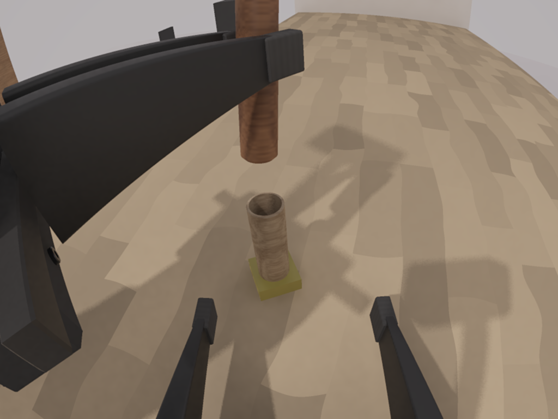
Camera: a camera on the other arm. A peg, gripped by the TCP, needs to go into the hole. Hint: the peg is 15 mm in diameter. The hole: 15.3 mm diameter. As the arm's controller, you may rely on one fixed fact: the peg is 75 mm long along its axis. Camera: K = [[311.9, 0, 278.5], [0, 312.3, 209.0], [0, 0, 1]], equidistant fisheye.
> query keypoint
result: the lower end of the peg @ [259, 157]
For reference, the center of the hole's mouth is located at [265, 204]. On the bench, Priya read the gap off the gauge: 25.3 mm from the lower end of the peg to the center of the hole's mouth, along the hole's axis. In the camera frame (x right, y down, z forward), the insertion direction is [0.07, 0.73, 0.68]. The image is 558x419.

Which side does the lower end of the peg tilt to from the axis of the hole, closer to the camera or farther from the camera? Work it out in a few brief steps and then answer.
If it were straight, the peg would be seen about 57° from end-on
It's seen about 65° from end-on
Its tail end leans 65 - 57 = 8° farther from the camera, so its lower end points closer to the camera
Answer: Closer
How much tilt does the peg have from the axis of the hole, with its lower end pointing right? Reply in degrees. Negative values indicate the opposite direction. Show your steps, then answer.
Lower end at [259, 157]
50 mm back along its center line: [257, 30]
If it were straight, that would be at [244, 33]
The difference has a component of 13.3 px right
At about 2.95 px/mm, that's 13.3 / 2.95 = 4.5 mm
Its tail end leans asin(4.5 / 50) = 5° that way, so its lower end points left
Answer: -5
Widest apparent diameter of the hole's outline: 33 px
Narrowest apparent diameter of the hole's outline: 22 px
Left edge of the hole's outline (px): [248, 206]
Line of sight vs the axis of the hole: 49 deg
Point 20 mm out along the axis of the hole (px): [260, 168]
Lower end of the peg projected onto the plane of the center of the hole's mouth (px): [265, 204]
